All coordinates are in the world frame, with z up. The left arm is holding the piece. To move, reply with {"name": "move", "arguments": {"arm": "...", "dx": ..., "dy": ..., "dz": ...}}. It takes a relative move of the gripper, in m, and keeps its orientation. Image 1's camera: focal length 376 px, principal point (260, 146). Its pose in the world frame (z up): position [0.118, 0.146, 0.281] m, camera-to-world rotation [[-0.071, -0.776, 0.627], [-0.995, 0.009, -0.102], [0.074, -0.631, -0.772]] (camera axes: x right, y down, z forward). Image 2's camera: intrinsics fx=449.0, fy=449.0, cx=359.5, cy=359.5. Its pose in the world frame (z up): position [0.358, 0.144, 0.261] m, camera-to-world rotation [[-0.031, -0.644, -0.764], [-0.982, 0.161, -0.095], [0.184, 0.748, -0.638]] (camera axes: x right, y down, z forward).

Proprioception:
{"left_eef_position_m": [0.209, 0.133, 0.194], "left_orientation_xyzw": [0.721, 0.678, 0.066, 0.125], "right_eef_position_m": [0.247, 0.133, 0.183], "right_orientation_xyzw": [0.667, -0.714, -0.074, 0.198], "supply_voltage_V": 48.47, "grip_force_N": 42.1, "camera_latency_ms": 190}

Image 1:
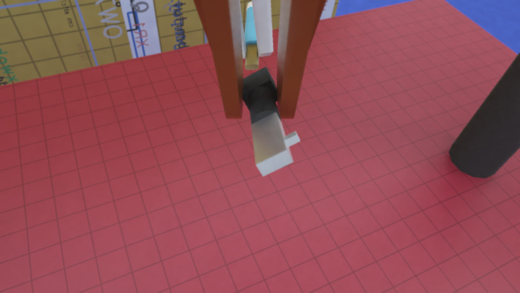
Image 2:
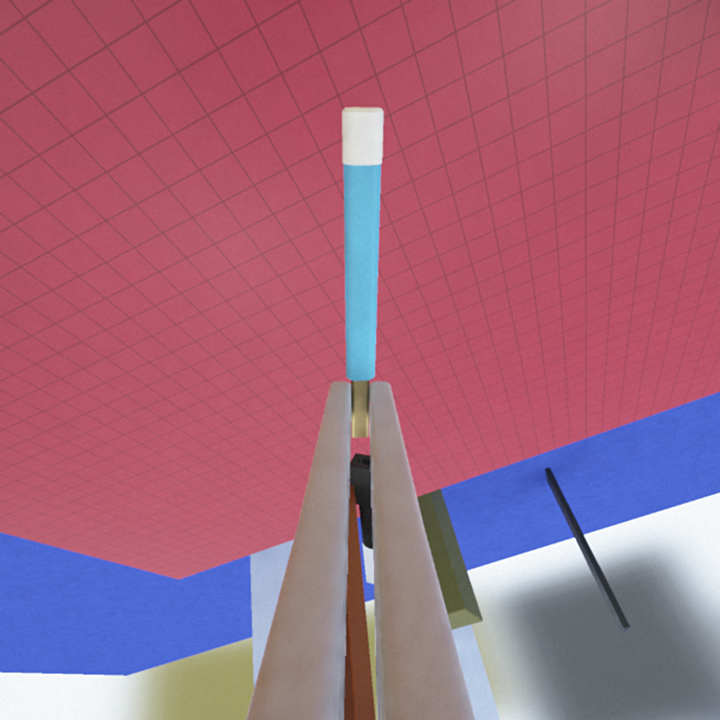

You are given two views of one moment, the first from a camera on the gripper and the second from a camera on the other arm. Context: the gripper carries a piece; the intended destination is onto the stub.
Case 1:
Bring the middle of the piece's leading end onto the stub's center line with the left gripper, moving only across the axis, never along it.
{"name": "move", "arguments": {"arm": "left", "dx": 0.000, "dy": 0.002, "dz": 0.000}}

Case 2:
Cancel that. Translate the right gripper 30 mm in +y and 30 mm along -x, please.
{"name": "move", "arguments": {"arm": "right", "dx": -0.030, "dy": 0.030, "dz": 0.000}}
